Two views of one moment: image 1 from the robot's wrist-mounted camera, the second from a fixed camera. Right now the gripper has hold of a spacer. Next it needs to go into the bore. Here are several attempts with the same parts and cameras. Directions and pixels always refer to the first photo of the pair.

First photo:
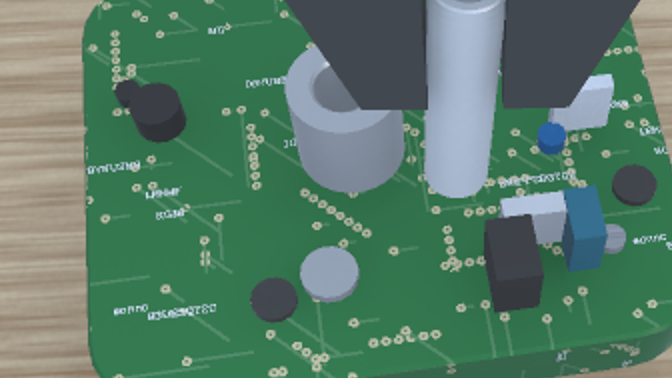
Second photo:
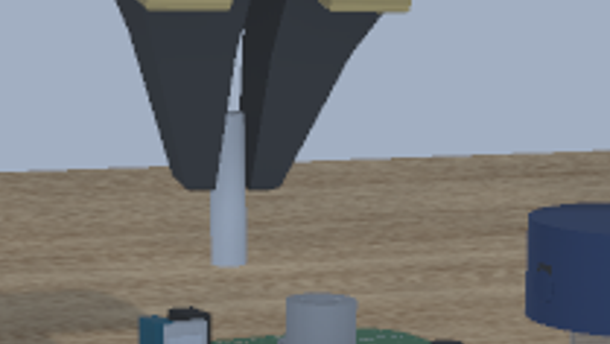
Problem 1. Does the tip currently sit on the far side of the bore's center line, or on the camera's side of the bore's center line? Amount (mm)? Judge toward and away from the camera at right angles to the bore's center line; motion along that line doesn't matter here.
17.3 mm to the camera's side
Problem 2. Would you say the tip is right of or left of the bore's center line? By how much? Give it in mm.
12.7 mm right
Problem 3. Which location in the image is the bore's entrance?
(342, 84)

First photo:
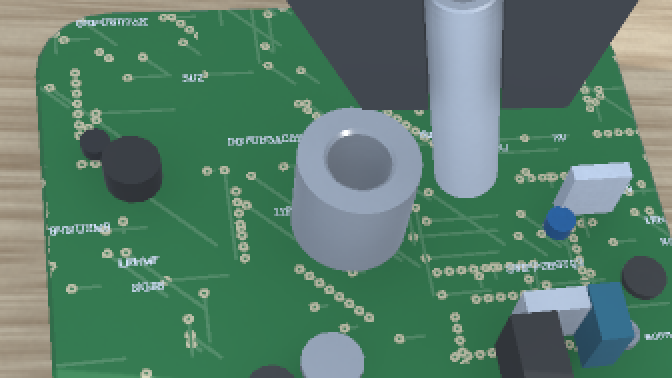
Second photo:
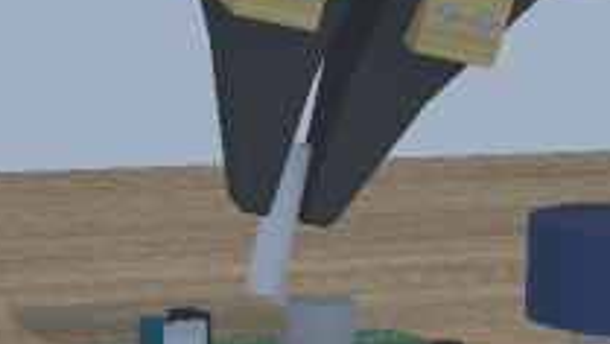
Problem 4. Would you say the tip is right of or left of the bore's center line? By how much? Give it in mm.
12.0 mm right
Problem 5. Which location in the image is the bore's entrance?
(360, 159)

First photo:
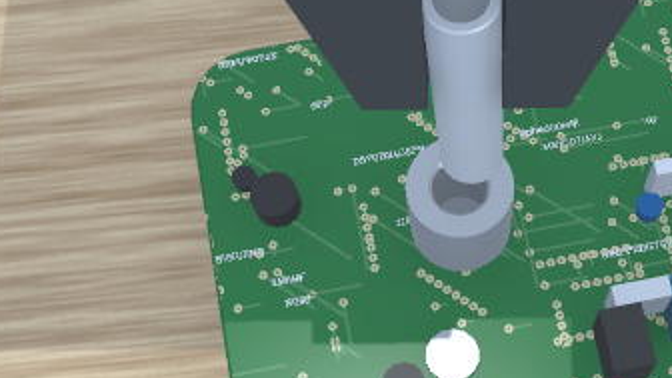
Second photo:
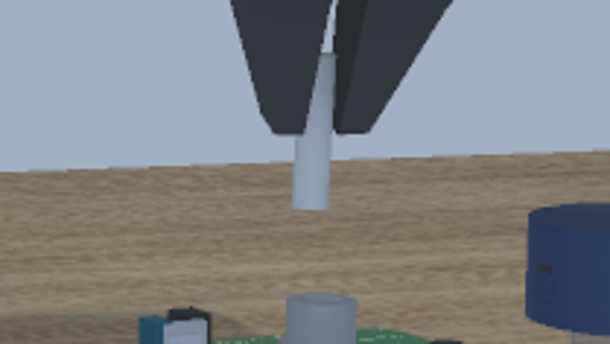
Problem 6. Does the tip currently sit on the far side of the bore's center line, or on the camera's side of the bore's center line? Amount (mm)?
3.9 mm to the camera's side
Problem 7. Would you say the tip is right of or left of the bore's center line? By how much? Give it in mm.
1.5 mm right
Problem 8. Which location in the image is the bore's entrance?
(459, 186)
